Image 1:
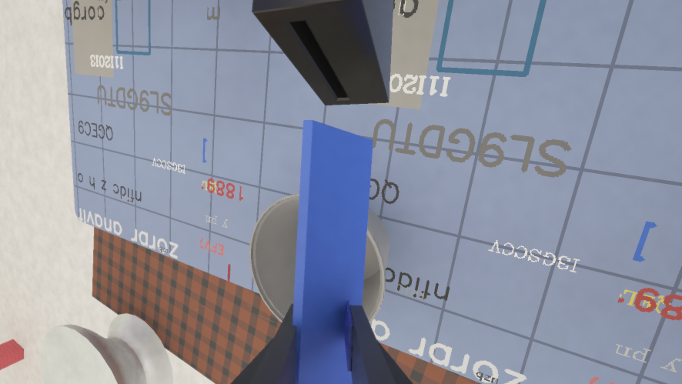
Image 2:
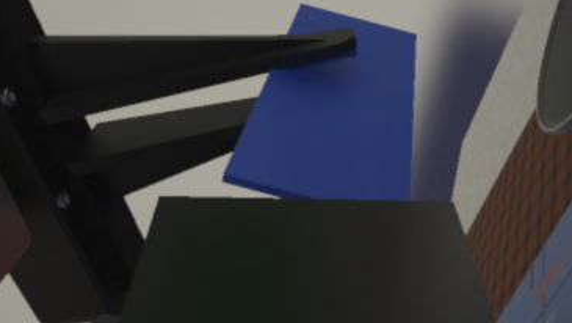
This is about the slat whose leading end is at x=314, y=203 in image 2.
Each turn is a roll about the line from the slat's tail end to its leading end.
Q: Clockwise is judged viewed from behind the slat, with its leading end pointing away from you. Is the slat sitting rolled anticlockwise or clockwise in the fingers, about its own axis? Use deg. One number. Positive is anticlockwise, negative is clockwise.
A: 27

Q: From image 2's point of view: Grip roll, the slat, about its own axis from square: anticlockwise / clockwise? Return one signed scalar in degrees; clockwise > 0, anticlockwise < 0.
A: 27
